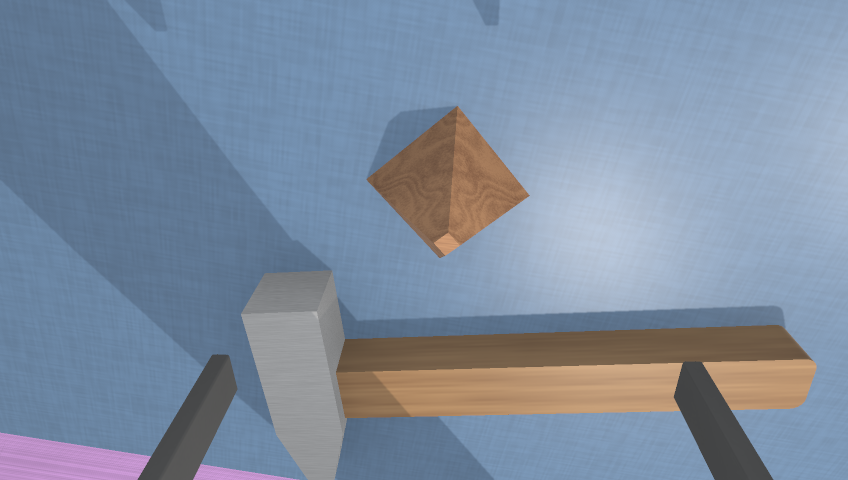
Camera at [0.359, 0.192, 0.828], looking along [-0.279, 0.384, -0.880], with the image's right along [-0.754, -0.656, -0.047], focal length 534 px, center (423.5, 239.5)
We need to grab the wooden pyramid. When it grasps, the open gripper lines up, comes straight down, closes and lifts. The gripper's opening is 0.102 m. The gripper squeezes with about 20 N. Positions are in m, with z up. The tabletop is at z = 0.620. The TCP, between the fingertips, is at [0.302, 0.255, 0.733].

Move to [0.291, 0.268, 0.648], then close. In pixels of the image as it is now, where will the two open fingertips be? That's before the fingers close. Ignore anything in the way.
[318, 253] and [583, 254]

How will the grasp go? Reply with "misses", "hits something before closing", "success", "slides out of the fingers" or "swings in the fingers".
slides out of the fingers

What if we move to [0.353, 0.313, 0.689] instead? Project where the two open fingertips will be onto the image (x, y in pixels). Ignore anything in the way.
[55, 292] and [368, 294]

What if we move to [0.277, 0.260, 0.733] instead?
[310, 431] and [725, 440]

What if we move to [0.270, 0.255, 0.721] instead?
[349, 400] and [733, 407]

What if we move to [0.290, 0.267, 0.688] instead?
[297, 314] and [617, 317]
